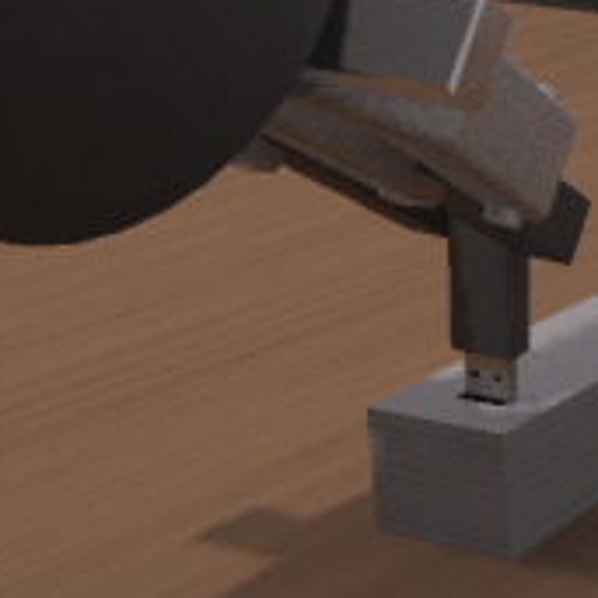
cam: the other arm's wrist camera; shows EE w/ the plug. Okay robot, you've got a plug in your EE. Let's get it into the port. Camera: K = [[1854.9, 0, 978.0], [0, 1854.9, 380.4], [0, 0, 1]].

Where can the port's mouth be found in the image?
[483, 398]
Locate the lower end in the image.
[491, 394]
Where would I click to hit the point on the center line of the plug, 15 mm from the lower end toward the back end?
[489, 297]
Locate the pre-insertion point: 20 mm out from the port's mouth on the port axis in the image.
[475, 268]
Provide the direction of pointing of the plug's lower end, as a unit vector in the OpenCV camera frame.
[-0.08, 0.93, 0.36]
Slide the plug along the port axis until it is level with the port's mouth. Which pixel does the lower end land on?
[491, 401]
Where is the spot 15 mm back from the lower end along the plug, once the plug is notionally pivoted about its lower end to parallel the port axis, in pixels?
[485, 296]
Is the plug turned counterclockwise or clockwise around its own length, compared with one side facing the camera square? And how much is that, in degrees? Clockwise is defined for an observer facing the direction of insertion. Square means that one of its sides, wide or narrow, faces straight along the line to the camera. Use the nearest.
Unclear from this view: somewhere between 54.0 degrees clockwise and 26.0 degrees clockwise. I'd look again from closer, or from another side.
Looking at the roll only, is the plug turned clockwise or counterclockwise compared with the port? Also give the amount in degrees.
Unclear from this view: somewhere between 0.0 degrees and 28.0 degrees counterclockwise. I'd look again from closer, or from another side.
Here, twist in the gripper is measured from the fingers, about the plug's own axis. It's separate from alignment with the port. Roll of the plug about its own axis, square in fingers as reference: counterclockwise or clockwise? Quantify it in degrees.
Hard to tell from this view: somewhere between 0.0 degrees and 29.0 degrees counterclockwise. I'd look again from closer, or from another side.
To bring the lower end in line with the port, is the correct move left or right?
left
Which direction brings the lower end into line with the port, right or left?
left
